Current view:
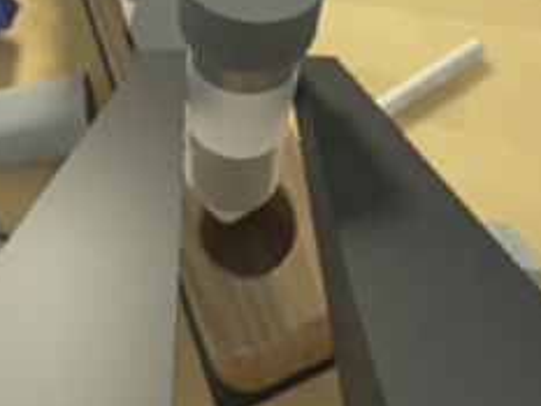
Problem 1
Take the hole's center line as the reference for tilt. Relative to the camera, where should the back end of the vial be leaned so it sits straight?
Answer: Toward the camera
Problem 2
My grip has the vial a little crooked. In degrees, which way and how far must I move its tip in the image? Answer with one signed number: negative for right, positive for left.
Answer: -7.8°
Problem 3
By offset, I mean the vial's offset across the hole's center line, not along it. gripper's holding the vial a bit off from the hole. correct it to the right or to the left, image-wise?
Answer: to the right
